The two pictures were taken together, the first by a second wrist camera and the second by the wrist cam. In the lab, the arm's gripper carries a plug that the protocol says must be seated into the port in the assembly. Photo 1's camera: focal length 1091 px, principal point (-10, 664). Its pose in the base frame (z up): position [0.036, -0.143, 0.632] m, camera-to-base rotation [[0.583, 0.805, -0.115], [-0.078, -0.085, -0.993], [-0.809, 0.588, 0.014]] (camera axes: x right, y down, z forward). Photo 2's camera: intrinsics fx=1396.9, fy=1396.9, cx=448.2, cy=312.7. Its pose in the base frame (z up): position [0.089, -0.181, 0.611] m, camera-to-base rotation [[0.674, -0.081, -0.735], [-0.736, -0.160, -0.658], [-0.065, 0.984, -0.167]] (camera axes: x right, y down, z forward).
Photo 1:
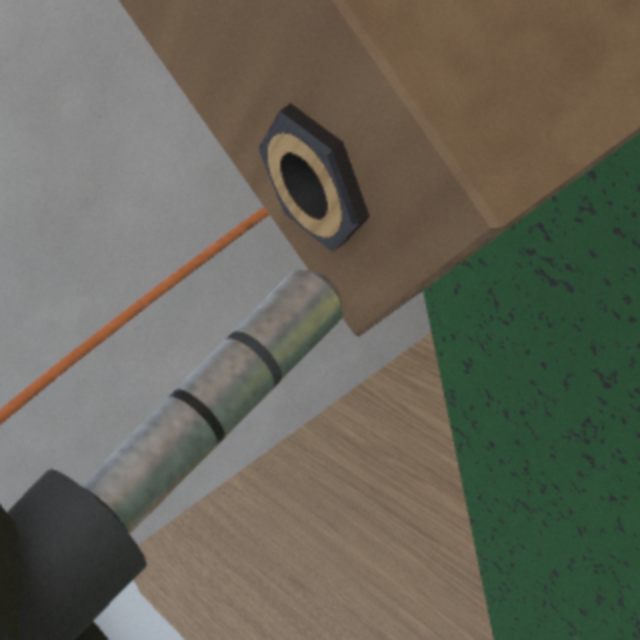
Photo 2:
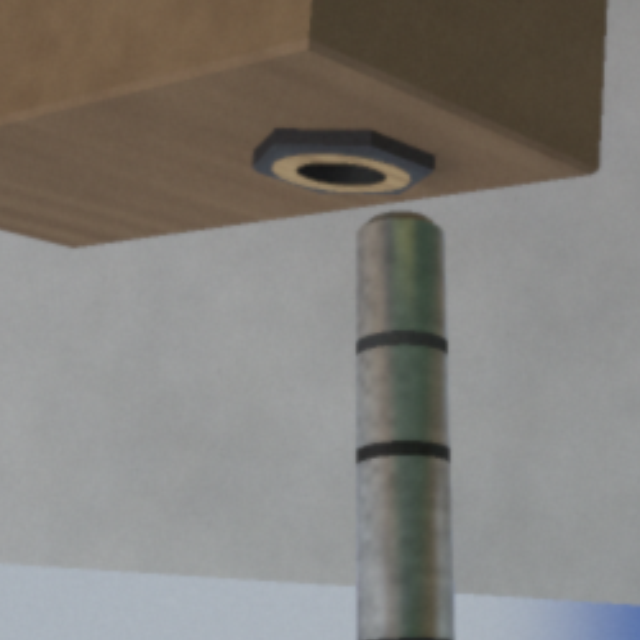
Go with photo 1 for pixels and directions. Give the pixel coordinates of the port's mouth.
(303, 186)
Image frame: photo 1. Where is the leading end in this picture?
(322, 289)
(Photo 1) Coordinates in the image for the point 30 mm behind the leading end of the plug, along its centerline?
(96, 519)
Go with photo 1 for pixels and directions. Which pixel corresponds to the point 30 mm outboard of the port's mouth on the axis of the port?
(47, 373)
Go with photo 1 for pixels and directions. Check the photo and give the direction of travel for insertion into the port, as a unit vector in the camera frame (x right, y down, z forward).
[0.81, -0.59, -0.01]
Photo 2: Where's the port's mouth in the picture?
(341, 174)
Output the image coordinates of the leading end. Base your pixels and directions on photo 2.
(400, 223)
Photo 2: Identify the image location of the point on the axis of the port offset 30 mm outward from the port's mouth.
(309, 567)
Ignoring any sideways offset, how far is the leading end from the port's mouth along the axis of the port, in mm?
5.5 mm
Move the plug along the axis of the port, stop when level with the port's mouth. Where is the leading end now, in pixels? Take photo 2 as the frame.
(405, 148)
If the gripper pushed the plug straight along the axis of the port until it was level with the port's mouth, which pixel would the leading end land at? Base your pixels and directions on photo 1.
(370, 254)
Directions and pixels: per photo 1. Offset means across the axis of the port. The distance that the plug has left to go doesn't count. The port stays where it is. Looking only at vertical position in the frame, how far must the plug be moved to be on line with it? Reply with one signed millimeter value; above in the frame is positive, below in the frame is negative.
+8.7 mm
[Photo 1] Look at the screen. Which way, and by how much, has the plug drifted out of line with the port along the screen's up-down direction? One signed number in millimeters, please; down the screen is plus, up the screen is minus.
+8.7 mm
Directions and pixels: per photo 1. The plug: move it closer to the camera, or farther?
Farther
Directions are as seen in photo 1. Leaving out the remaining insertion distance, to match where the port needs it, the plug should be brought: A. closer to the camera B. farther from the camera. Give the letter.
B
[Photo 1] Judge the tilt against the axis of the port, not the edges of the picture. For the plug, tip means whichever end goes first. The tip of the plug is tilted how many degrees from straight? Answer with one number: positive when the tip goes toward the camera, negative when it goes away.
-5°
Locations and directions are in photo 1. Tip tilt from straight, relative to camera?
5° away from the camera.
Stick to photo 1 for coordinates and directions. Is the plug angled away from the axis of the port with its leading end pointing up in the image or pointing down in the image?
Up
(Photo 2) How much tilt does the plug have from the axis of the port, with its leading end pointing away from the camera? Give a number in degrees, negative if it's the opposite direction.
9
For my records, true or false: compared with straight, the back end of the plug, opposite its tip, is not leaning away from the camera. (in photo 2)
True
